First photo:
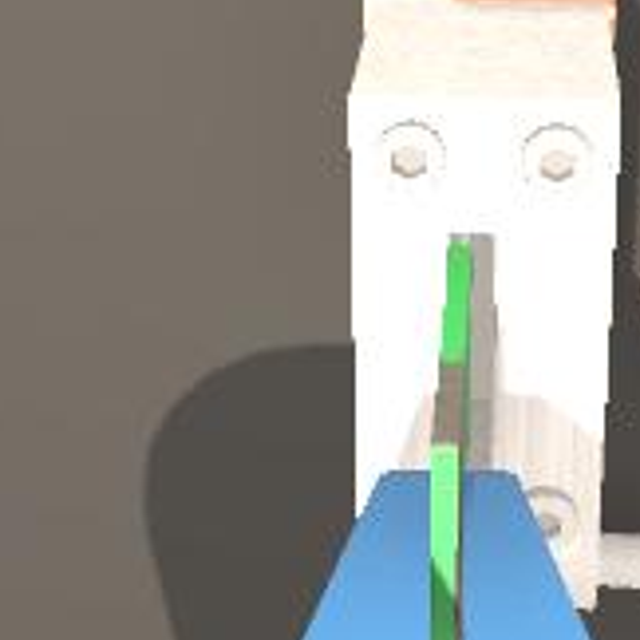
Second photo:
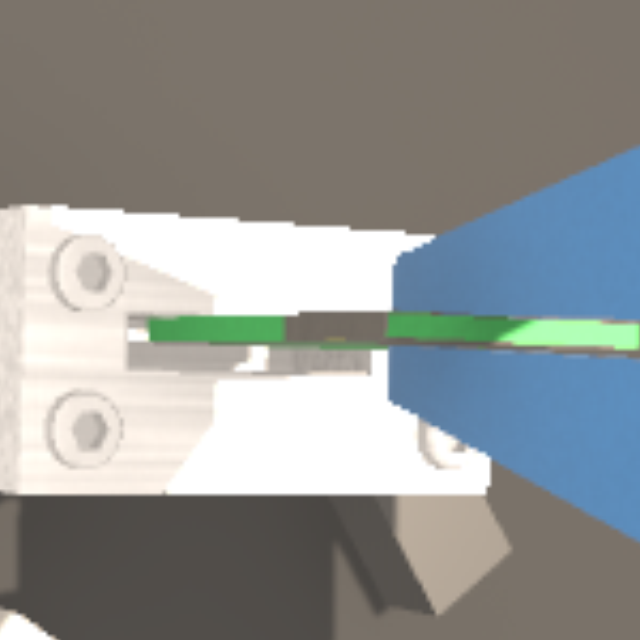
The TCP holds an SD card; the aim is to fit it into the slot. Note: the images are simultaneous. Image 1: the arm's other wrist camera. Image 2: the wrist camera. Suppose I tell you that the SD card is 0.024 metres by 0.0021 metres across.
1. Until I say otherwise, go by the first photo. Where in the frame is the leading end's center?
(459, 355)
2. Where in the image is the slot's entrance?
(469, 357)
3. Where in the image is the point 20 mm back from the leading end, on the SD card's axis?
(450, 481)
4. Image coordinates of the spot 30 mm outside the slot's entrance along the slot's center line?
(459, 562)
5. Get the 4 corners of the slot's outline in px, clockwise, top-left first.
(447, 234), (495, 235), (491, 471), (446, 470)
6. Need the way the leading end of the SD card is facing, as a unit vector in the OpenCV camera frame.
[0.06, -0.38, 0.92]
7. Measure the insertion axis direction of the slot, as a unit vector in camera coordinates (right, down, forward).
[0.06, -0.38, 0.92]
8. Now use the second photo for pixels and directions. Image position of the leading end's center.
(260, 334)
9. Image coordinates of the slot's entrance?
(256, 345)
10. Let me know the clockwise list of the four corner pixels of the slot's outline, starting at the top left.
(129, 315), (374, 326), (374, 374), (128, 366)
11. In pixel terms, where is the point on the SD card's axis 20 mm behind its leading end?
(407, 332)
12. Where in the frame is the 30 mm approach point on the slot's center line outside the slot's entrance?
(493, 345)
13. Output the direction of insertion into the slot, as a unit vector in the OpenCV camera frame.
[-0.42, 0.03, 0.91]
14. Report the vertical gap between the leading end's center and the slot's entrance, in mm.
0.2
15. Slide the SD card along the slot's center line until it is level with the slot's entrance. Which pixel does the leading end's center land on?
(259, 334)
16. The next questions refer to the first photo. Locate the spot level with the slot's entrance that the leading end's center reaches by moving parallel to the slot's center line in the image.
(459, 354)
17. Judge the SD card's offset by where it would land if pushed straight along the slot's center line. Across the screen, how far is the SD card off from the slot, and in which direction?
1.0 mm to the left
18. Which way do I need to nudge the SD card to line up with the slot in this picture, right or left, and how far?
Right, 1.0 mm
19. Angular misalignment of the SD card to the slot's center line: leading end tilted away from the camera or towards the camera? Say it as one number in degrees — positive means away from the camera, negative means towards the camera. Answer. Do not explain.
0
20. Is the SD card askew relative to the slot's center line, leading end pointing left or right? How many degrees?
0 degrees
